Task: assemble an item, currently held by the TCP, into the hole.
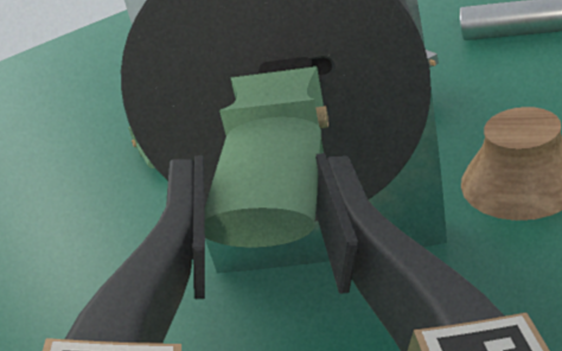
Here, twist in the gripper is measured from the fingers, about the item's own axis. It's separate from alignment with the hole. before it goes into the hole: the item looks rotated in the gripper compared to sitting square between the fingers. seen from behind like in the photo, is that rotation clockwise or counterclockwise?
counterclockwise
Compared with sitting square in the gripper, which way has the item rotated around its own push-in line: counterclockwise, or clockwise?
It has rotated counterclockwise, by 14 degrees.
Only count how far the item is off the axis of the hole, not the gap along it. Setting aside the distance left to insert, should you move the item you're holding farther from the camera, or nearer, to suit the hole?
Farther
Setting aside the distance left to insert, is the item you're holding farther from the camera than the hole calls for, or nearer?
Nearer
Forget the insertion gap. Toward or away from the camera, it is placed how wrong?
Too much toward the camera
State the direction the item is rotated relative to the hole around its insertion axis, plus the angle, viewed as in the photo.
clockwise, 3°
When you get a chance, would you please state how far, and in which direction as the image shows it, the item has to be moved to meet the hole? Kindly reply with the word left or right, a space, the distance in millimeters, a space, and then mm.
right 5.2 mm
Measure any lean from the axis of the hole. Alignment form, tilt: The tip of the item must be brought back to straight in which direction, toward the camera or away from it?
The tip must be brought back 4° away from the camera.
